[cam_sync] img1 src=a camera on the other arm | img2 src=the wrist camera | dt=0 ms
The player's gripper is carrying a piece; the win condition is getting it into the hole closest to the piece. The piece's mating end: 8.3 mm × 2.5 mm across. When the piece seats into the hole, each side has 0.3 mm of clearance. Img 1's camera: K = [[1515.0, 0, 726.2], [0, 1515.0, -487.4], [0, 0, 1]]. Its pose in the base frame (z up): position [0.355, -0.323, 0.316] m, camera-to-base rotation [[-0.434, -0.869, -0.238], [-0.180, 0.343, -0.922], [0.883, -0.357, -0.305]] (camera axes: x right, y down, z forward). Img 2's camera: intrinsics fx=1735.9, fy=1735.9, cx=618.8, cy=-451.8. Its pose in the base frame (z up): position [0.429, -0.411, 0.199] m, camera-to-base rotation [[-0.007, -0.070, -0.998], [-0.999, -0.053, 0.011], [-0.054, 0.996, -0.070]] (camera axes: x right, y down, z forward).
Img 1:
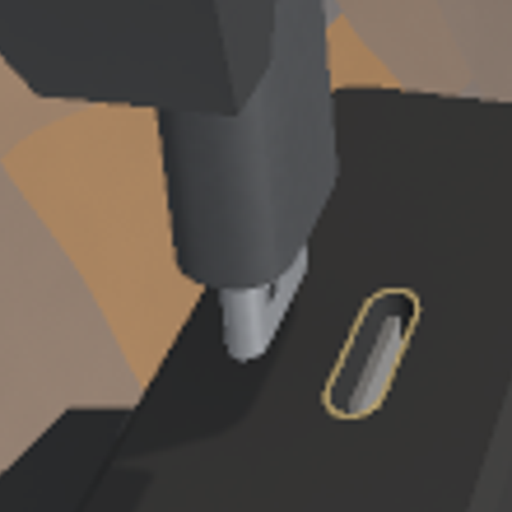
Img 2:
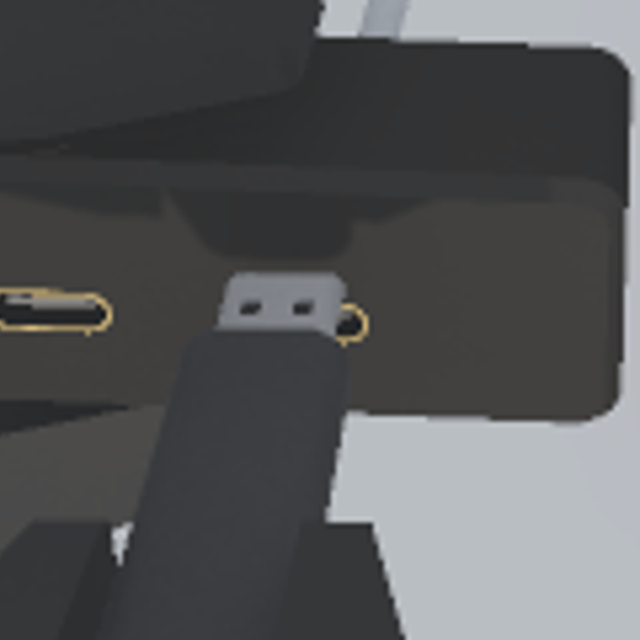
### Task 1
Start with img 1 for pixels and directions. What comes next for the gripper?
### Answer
Shift the piece 5.9 mm to the right and 2.8 mm toward the viewer. Then push it straight in.
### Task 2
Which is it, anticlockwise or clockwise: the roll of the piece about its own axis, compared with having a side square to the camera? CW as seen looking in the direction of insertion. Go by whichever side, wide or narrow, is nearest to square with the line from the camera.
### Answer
clockwise
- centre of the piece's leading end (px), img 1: [268, 306]
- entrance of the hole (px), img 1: [373, 350]
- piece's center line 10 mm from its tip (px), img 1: [255, 179]
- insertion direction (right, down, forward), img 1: [0.00, 0.94, 0.35]
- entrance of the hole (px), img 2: [304, 321]
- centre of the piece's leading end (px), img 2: [287, 284]
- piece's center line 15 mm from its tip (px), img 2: [243, 468]
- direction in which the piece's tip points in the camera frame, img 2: [0.01, -0.39, 0.92]
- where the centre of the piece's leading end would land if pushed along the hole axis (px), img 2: [295, 253]
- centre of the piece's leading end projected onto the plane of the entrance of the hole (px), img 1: [273, 340]
